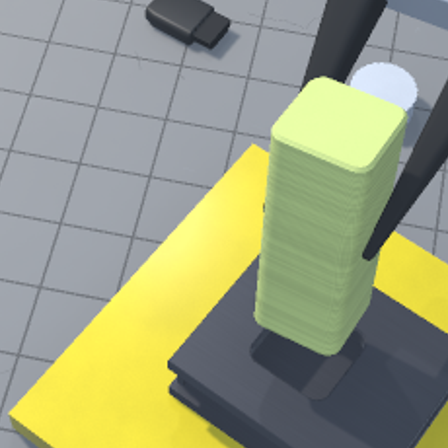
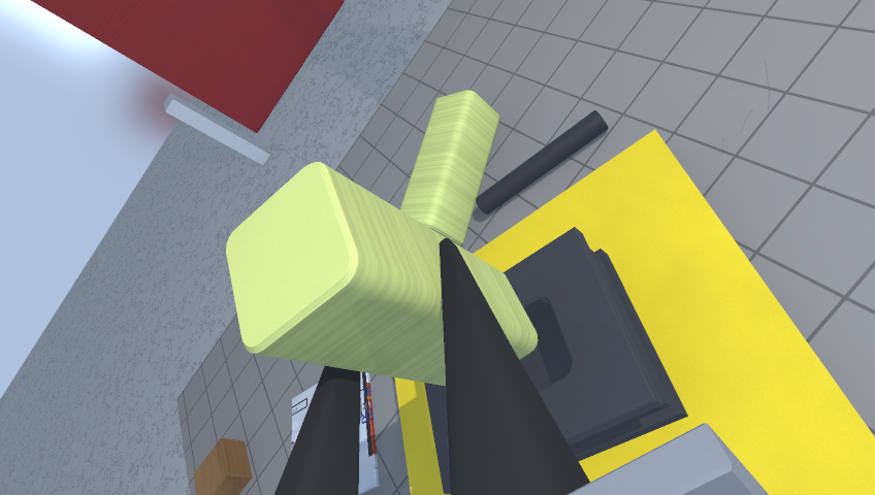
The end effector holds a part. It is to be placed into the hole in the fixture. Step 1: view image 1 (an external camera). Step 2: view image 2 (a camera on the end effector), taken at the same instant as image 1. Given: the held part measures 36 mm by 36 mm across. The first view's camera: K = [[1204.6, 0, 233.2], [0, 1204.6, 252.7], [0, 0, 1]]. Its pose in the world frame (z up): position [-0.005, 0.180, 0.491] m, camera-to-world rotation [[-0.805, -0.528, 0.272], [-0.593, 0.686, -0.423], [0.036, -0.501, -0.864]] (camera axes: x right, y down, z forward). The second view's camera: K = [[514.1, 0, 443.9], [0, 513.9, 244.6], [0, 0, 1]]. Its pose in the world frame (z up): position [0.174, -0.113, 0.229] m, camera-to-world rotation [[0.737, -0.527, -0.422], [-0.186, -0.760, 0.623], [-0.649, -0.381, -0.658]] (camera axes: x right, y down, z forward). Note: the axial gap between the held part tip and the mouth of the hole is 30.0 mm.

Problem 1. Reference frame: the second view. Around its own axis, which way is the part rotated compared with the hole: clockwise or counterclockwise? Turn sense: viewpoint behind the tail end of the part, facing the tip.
counterclockwise
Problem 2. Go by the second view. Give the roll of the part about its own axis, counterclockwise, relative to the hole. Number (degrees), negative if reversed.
6
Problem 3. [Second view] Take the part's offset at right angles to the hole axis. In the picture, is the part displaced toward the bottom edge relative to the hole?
No
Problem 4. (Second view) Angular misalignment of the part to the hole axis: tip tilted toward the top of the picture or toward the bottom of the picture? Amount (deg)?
up, 2°
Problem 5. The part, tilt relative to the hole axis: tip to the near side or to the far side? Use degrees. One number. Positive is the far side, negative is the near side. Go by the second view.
11
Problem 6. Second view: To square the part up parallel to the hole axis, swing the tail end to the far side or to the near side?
far side
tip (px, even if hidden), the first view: (312, 309)
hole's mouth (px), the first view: (308, 346)
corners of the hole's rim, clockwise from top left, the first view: (297, 291), (370, 338), (320, 404), (246, 353)
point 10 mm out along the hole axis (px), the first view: (311, 335)
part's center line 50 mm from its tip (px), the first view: (325, 221)
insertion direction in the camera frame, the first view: [-0.04, 0.50, 0.86]
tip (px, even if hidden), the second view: (483, 328)
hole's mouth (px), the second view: (523, 350)
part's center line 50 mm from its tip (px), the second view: (405, 299)
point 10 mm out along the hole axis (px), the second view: (509, 344)
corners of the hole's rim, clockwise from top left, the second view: (479, 332), (545, 293), (574, 371), (500, 408)
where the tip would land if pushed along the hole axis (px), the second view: (526, 348)
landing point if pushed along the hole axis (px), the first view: (305, 343)
